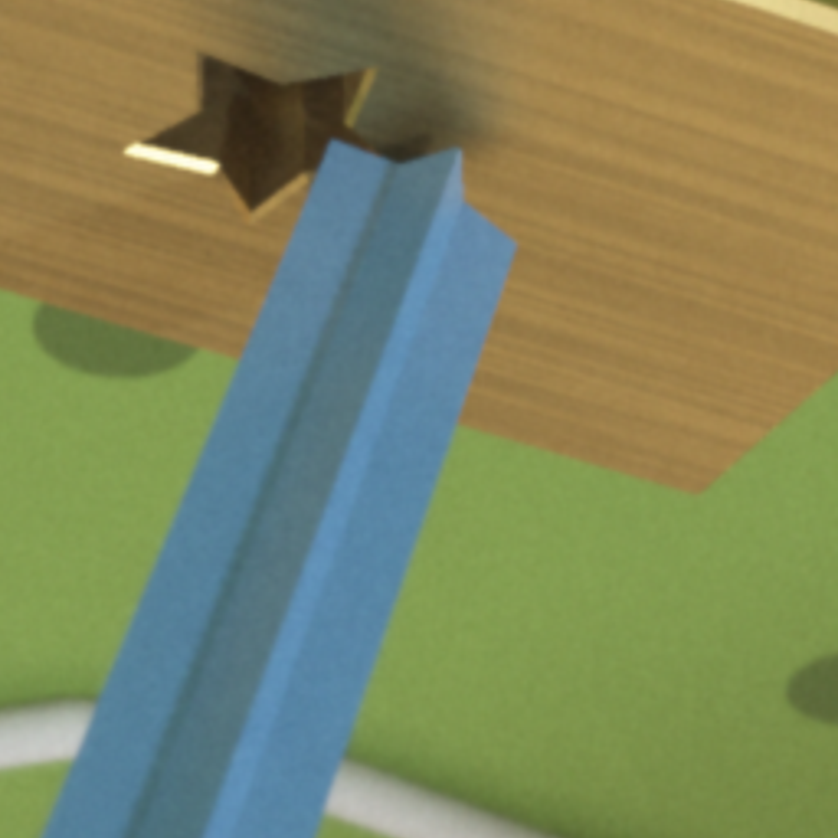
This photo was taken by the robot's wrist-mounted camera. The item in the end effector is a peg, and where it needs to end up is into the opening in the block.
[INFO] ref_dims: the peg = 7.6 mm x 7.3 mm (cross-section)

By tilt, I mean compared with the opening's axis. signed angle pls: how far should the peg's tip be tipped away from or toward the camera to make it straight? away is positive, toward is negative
-10°
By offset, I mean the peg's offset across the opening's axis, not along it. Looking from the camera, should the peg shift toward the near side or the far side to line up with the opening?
Near side
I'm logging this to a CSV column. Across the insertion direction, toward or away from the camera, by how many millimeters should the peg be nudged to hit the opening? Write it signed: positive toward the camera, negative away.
2.6
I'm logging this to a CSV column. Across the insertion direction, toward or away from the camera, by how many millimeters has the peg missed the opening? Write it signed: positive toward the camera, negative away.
-2.6
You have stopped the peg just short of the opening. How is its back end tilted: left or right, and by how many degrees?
Left, 16°
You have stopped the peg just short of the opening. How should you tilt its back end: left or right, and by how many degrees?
Right, 16°
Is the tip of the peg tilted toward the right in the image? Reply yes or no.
yes
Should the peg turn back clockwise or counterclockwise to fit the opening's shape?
clockwise
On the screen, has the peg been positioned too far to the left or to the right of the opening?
It has been positioned too far to the right.
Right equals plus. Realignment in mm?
-5.1 mm
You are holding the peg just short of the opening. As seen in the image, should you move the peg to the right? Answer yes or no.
No
